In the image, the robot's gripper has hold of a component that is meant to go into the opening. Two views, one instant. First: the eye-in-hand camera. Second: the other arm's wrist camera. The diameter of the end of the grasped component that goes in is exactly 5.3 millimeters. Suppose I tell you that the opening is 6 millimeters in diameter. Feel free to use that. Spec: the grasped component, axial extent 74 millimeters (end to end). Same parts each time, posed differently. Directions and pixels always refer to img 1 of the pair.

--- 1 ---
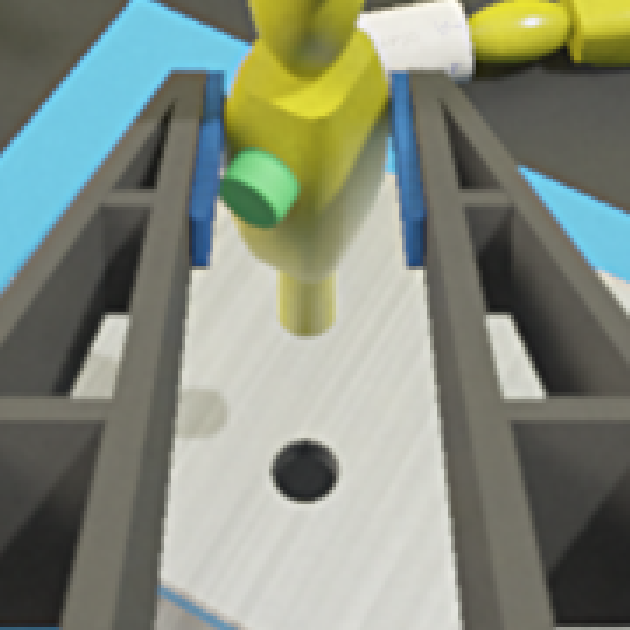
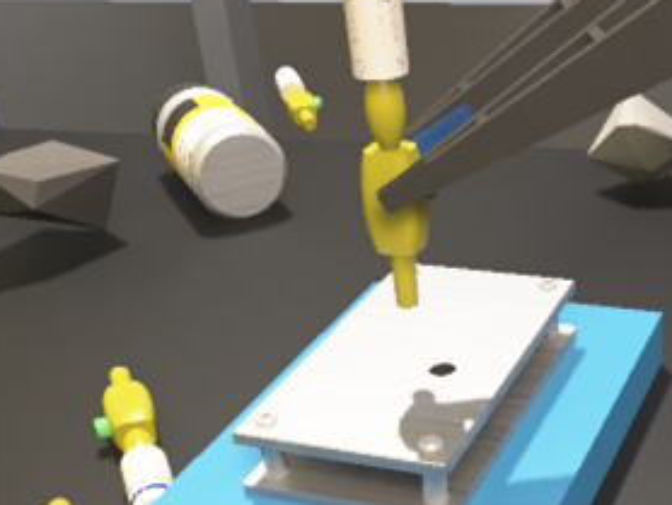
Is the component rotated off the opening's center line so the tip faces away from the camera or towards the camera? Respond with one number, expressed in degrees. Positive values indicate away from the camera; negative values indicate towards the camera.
0

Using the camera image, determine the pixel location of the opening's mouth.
[305, 470]

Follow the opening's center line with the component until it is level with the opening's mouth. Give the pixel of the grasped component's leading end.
[307, 410]

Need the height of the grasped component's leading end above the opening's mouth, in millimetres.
17.2 mm

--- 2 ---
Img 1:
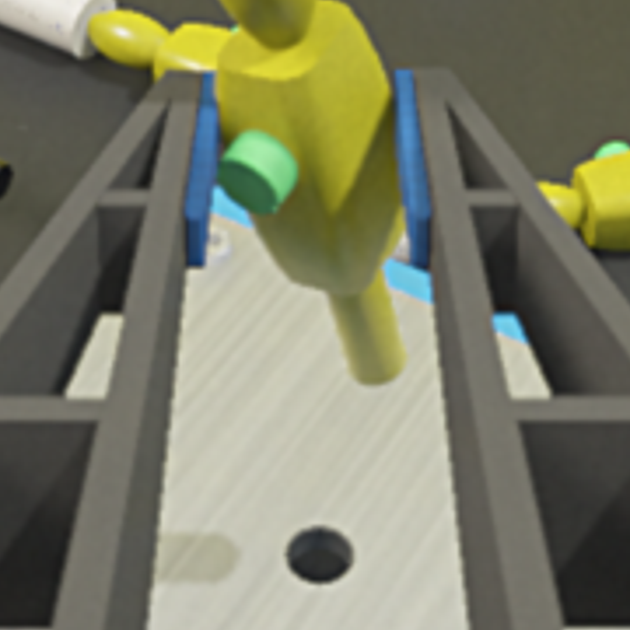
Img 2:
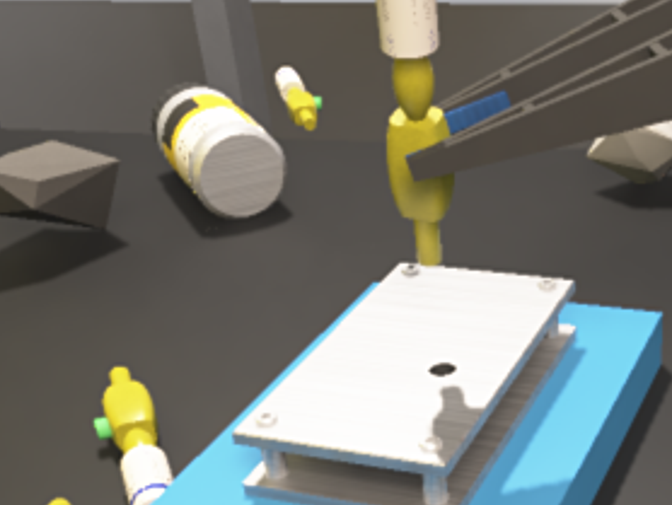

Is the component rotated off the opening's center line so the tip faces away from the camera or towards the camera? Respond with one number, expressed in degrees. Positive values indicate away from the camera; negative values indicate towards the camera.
0

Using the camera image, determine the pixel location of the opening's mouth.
[319, 554]

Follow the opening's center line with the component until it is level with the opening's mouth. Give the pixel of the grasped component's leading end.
[370, 555]

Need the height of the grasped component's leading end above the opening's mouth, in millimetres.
24.9 mm
